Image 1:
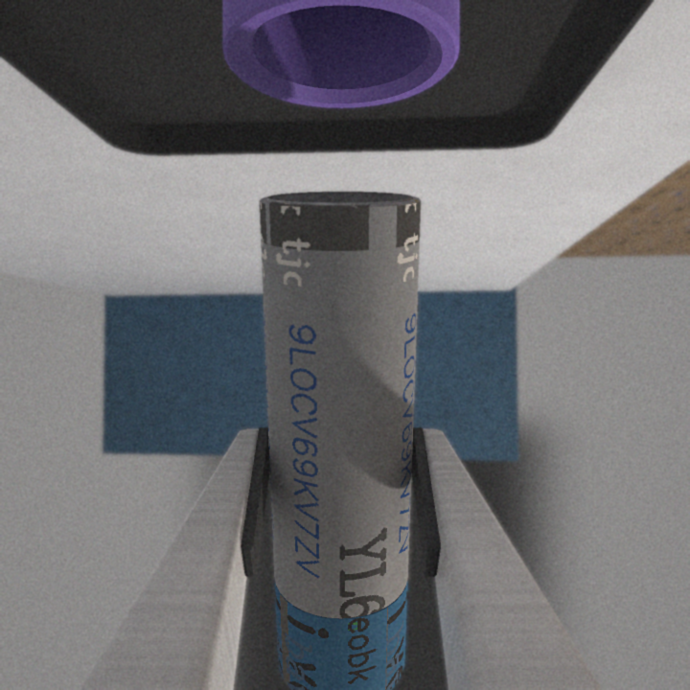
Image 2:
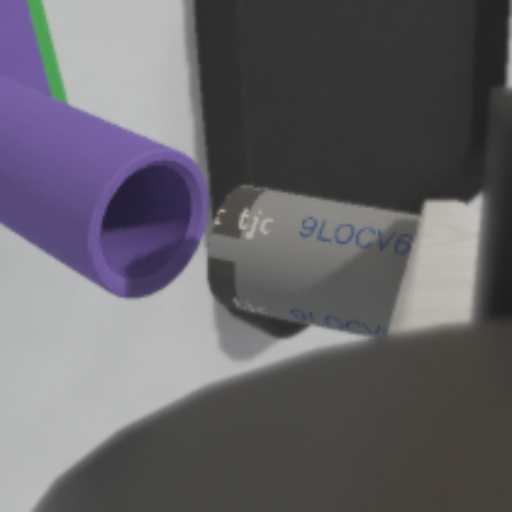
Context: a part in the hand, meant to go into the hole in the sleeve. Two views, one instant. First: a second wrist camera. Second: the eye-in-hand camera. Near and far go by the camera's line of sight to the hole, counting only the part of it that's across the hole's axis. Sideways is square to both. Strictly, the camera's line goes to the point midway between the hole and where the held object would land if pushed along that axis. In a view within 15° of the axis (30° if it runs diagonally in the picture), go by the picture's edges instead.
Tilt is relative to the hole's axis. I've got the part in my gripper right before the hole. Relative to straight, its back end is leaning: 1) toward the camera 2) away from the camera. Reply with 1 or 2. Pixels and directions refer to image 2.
2

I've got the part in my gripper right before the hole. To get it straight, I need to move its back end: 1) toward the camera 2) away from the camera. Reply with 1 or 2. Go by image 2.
1

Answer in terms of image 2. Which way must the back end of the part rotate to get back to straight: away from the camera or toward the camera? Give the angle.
Toward the camera, 15°

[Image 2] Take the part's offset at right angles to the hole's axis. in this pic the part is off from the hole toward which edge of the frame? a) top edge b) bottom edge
a

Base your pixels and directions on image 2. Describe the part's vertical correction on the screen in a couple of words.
Move it down

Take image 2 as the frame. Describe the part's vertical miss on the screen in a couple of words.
Too far up

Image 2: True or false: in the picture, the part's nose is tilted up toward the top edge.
False

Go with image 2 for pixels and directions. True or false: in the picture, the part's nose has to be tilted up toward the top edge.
True

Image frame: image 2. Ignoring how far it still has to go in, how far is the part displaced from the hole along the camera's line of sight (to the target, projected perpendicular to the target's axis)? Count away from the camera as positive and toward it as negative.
+3.4 mm

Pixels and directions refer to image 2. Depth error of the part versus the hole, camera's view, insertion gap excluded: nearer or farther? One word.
farther
